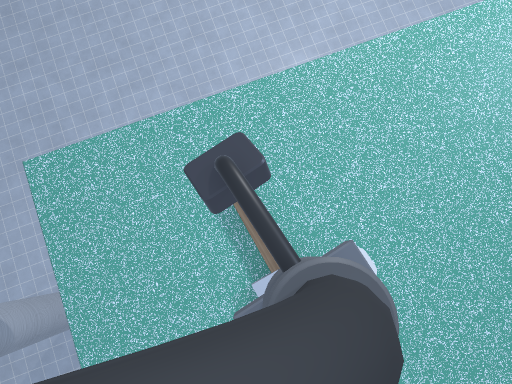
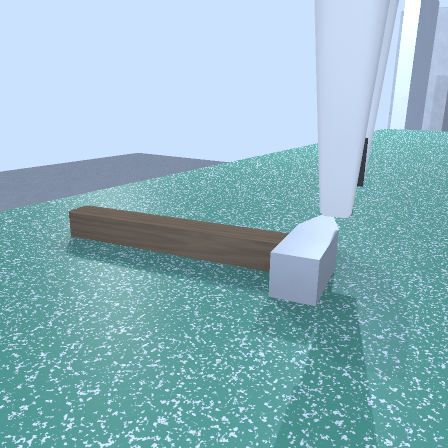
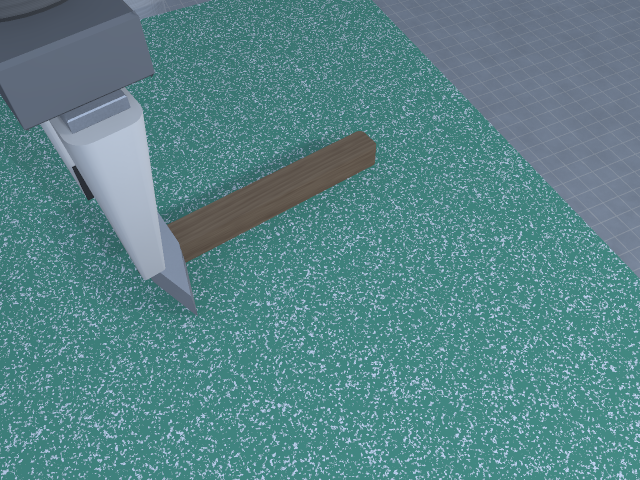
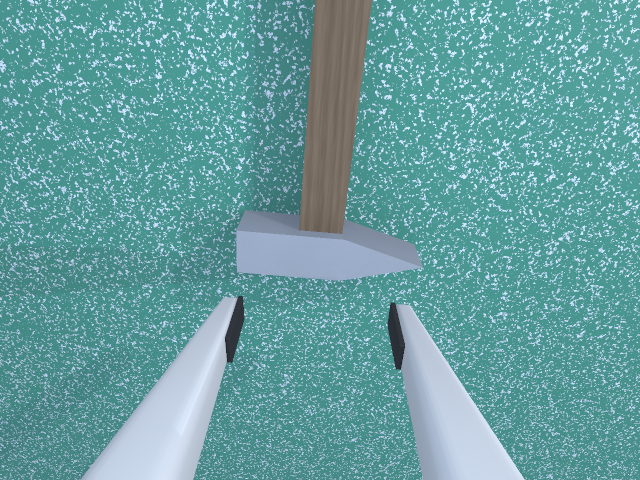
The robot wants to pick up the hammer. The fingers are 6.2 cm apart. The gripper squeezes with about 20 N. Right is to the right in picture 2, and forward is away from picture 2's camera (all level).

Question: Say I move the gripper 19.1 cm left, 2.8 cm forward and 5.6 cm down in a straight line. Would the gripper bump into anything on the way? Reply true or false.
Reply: true
